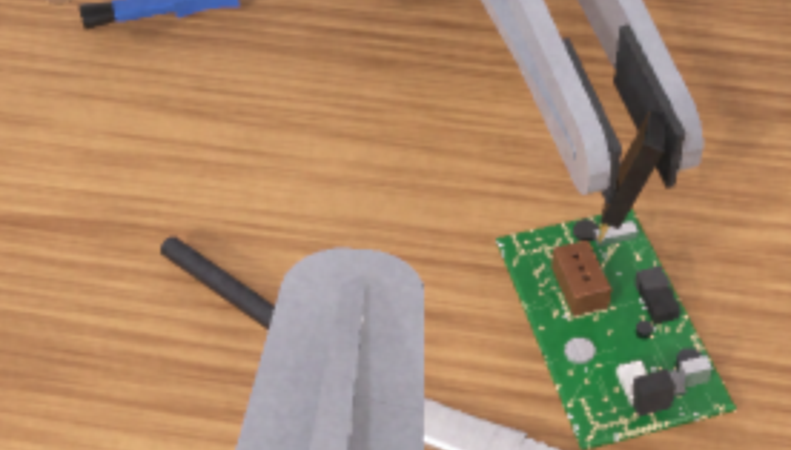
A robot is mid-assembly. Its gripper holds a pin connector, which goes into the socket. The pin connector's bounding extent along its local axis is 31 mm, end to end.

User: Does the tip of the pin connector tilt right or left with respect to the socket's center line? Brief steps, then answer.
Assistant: Tip at (601, 229)
30 mm back along its center line: (655, 133)
If it were straight, that would be at (613, 130)
The difference has a component of 42.5 px right
At about 4.92 px/mm, that's 42.5 / 4.92 = 8.6 mm
Its upper end leans asin(8.6 / 30) = 17° that way, so its tip points left
Answer: left

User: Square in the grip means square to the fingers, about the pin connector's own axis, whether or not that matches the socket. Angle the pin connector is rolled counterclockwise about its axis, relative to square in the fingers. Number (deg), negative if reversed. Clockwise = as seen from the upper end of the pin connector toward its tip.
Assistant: -30

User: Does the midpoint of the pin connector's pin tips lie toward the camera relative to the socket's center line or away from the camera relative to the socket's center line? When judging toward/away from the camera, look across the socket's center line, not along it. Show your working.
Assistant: Tip at (601, 229), socket at (581, 267)
Gap along the axis ≈ 15.7 mm
Pushed straight in, it lands at (595, 274)
Its miss has a component of 5.8 px toward the camera
Scale that way ≈ 3.25 px/mm
Offset = 5.8 / 3.25 = 1.8 mm
Answer: toward

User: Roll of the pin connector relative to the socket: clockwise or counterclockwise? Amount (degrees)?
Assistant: clockwise, 29°

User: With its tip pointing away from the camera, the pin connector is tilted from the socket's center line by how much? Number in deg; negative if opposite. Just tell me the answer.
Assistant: -4

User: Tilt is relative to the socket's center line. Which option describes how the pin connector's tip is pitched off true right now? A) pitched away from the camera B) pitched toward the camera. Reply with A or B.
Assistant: B
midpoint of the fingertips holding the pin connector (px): (645, 169)
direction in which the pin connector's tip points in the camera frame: [-0.30, 0.63, 0.71]
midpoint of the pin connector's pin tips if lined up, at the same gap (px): (586, 222)
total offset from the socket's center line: 3.9 mm
